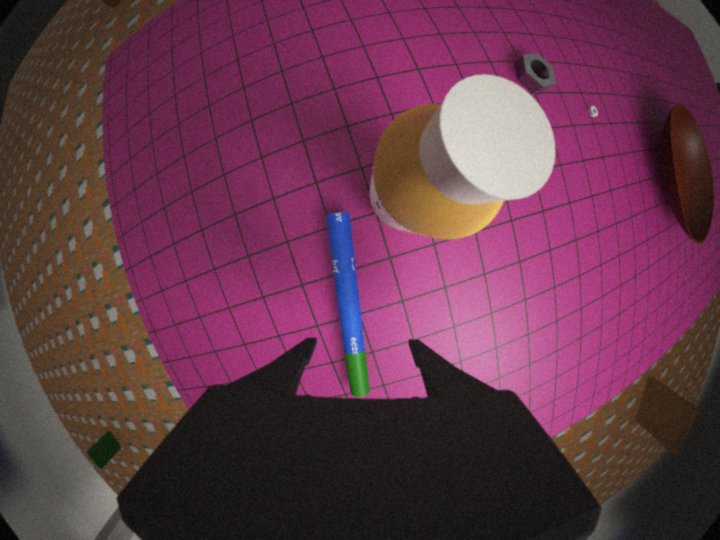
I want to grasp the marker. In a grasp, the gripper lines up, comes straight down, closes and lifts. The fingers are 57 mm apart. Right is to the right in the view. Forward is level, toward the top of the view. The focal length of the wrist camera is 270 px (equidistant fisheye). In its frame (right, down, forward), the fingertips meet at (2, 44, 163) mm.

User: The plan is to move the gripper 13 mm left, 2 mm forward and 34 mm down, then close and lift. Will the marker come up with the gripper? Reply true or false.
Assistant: true

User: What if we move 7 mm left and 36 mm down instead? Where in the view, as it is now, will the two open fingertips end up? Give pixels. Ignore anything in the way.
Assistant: (316, 319) and (392, 321)
